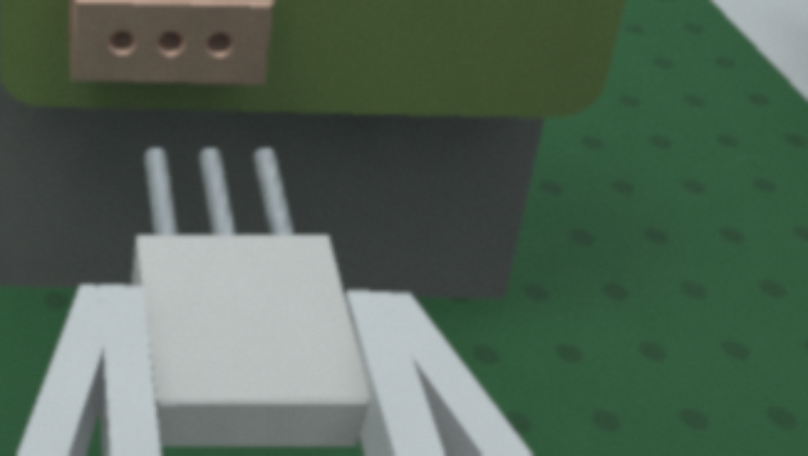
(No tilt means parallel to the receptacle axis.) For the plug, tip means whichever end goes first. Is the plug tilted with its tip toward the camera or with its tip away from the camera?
It's tilted 10° with its tip toward the camera.
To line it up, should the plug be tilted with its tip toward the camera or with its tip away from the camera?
Tilt it 10° with its tip away from the camera.
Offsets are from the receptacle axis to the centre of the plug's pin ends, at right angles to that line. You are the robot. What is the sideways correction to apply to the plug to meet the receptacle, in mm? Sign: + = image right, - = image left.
-1.9 mm
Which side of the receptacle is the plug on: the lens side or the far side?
the far side
